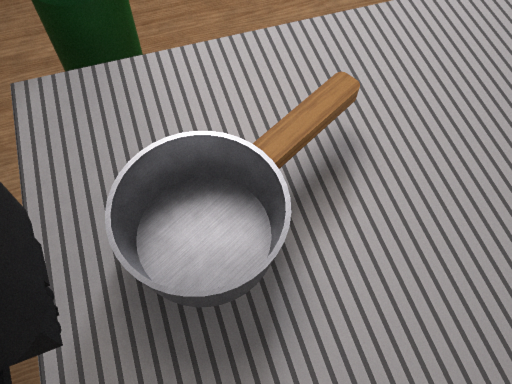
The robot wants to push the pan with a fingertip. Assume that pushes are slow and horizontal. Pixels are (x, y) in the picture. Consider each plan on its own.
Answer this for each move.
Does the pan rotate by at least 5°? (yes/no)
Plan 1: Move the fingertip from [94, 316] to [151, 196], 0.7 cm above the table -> yes
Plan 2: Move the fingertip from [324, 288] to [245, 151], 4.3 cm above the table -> yes
